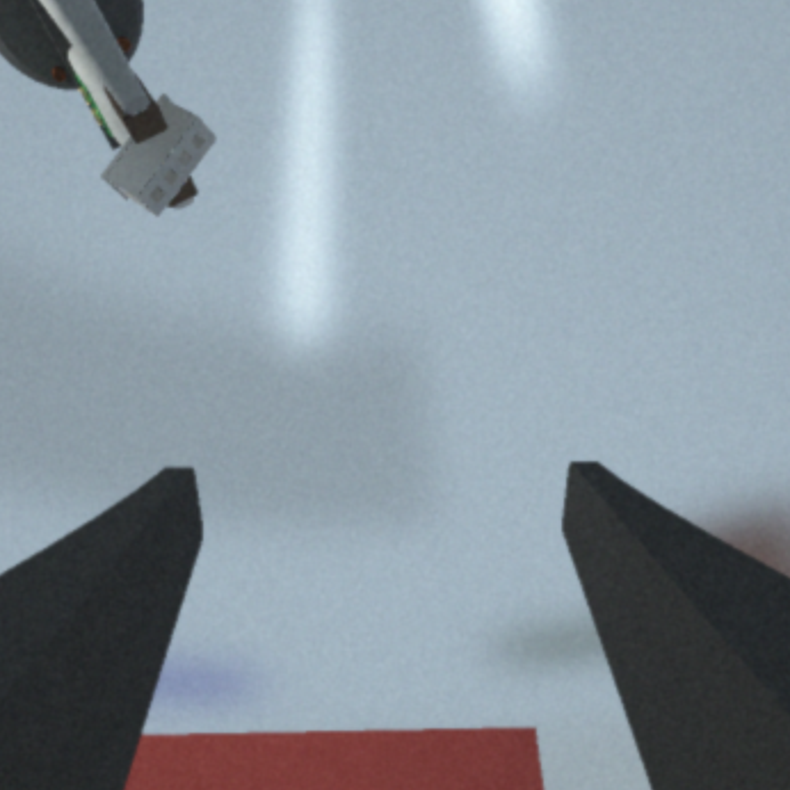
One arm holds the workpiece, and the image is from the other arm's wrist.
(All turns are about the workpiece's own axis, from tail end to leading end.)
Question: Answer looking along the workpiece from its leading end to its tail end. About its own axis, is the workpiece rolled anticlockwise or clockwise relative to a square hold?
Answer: anticlockwise
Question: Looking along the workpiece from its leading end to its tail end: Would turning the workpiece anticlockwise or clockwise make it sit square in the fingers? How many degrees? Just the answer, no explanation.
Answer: 17 degrees clockwise
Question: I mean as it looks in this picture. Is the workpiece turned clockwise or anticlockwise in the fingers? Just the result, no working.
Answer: anticlockwise
